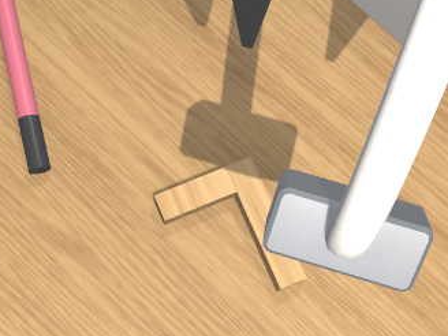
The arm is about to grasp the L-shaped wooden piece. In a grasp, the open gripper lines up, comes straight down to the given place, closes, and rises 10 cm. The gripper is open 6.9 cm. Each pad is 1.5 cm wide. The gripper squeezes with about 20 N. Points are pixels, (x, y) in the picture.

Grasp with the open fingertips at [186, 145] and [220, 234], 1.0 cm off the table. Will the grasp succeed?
Yes
